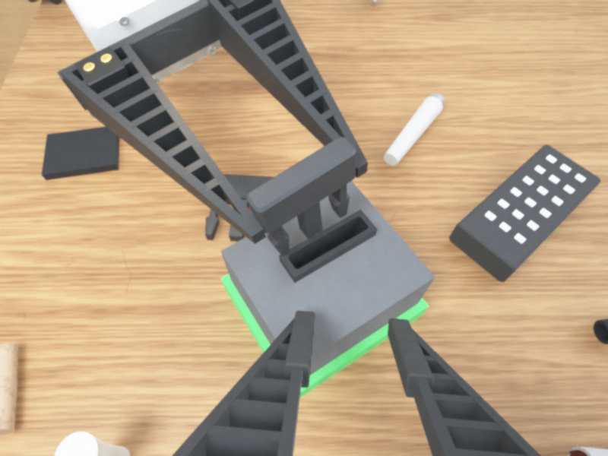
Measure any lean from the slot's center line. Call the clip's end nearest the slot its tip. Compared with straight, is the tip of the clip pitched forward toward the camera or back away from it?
The tip is pitched back away from the camera.

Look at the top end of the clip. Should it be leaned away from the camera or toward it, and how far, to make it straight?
Away from the camera, 3 degrees

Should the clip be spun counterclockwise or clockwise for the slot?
Clockwise

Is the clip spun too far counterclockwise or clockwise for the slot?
Counterclockwise

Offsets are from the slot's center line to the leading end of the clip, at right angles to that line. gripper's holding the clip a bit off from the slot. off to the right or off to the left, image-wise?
to the left

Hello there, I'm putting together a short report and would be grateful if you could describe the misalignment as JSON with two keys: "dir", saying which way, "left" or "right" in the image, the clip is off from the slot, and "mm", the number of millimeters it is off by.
{"dir": "left", "mm": 8.2}

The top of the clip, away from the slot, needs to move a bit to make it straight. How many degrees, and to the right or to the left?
5° to the right

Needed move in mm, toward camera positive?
1.8 mm

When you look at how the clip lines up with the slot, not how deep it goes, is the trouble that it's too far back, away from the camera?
Yes
